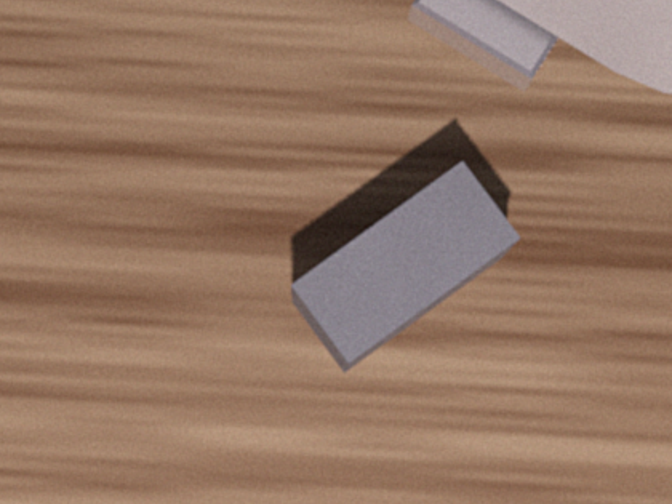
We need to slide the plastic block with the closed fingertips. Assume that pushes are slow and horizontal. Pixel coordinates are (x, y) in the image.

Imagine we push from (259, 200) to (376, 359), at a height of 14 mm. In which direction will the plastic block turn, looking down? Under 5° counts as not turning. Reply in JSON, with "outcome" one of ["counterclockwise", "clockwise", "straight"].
{"outcome": "counterclockwise"}
